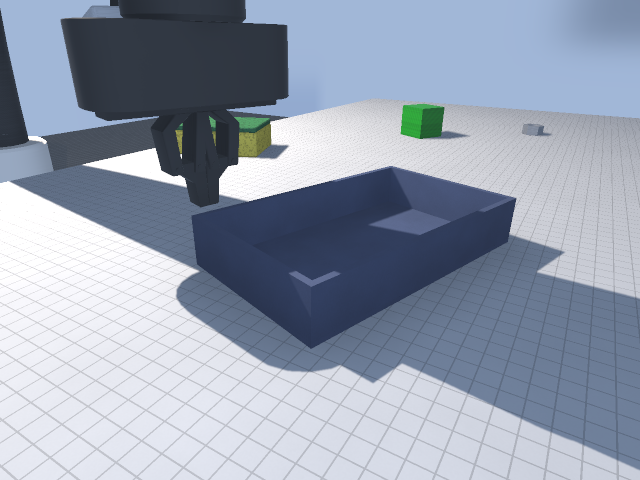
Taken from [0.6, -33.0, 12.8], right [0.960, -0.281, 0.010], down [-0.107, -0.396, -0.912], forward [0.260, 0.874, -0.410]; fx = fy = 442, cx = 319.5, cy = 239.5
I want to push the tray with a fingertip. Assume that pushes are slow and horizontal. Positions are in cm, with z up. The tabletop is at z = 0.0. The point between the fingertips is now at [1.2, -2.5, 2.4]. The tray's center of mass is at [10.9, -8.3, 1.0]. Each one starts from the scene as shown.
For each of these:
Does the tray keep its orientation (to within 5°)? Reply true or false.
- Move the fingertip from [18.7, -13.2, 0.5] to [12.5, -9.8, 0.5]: true
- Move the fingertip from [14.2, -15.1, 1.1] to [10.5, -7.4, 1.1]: true
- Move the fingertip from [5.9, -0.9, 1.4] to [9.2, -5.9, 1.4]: true
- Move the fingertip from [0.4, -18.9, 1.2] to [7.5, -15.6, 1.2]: false
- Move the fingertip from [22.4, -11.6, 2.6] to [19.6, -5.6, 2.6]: false
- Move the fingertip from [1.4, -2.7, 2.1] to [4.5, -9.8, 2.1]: false
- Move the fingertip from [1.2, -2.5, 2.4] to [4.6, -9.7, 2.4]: false
